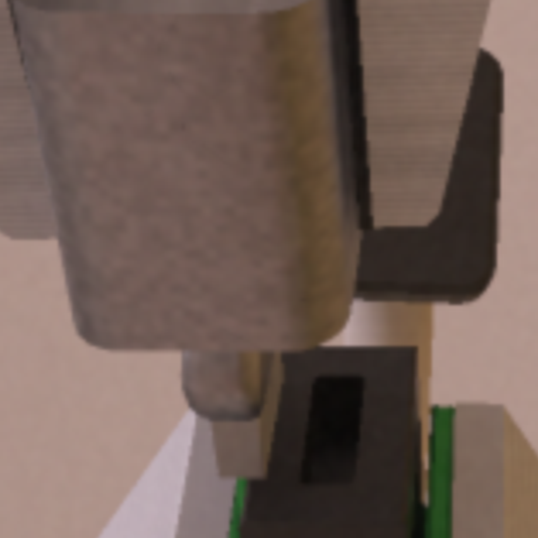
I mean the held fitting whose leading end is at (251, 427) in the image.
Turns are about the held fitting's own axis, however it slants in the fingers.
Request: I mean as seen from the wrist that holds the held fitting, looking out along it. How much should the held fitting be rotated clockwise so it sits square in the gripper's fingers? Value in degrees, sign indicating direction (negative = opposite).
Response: -4
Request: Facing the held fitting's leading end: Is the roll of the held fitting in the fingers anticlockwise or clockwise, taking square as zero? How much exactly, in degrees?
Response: anticlockwise, 4°
